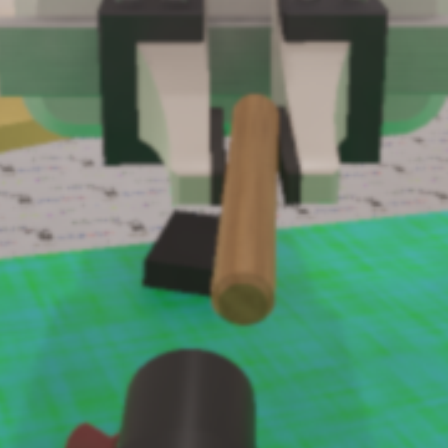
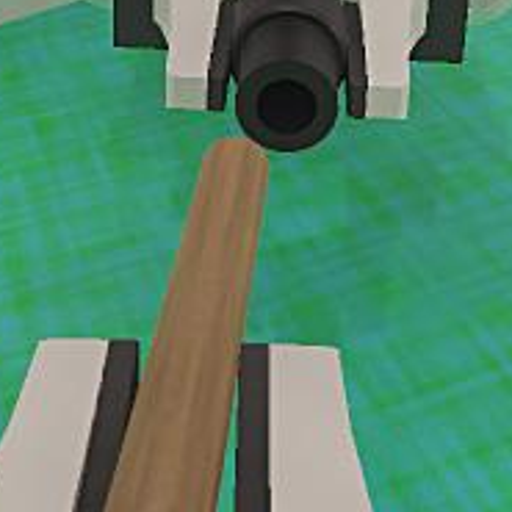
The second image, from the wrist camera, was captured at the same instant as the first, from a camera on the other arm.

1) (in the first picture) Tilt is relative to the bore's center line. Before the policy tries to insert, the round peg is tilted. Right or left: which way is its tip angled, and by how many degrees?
Left, 3 degrees

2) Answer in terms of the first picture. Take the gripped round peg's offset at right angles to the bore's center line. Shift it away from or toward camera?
Away

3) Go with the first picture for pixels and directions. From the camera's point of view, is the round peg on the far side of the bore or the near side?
The near side

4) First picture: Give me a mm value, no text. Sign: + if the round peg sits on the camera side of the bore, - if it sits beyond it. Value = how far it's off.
1.2

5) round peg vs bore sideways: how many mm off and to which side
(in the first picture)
4.5 mm, right

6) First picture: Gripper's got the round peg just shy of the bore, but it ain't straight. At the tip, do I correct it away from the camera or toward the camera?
Toward

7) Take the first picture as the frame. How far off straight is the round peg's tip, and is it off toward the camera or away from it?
3°, away from the camera
